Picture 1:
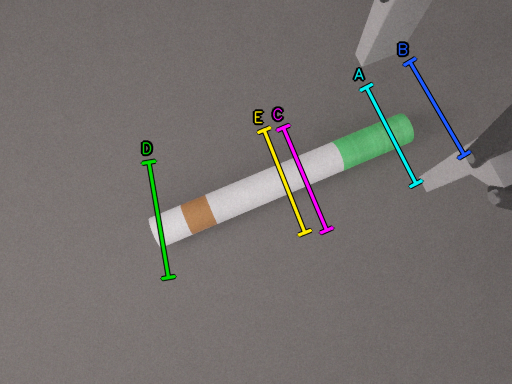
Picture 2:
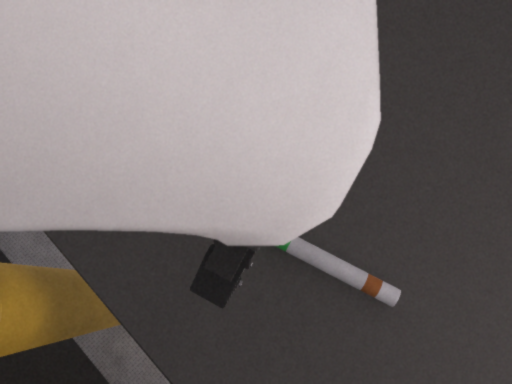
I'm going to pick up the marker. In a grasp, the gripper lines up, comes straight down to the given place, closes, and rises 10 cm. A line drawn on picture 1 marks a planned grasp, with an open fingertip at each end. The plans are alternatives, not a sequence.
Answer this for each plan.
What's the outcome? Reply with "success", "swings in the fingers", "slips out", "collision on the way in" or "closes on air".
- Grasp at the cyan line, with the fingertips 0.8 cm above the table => success
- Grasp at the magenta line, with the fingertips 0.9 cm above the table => success
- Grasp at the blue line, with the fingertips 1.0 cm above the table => closes on air
